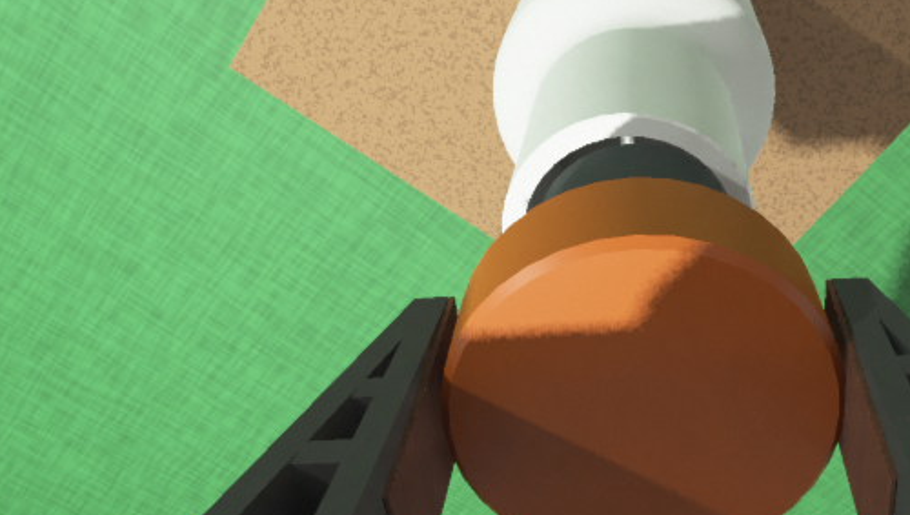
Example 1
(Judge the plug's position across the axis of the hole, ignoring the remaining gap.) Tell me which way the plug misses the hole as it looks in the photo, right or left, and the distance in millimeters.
Right, 0.7 millimeters
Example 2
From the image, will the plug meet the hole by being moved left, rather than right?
Yes
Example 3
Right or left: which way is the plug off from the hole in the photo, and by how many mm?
Right, 0.7 mm
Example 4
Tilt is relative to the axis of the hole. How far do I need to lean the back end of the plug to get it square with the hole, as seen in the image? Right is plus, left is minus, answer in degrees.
-1.9°
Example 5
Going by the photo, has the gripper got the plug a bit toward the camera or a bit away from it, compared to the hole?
A bit toward the camera, 0.8 mm.
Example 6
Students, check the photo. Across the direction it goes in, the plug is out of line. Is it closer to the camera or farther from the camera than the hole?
Closer
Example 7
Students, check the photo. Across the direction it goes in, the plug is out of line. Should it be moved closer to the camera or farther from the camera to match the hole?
Farther
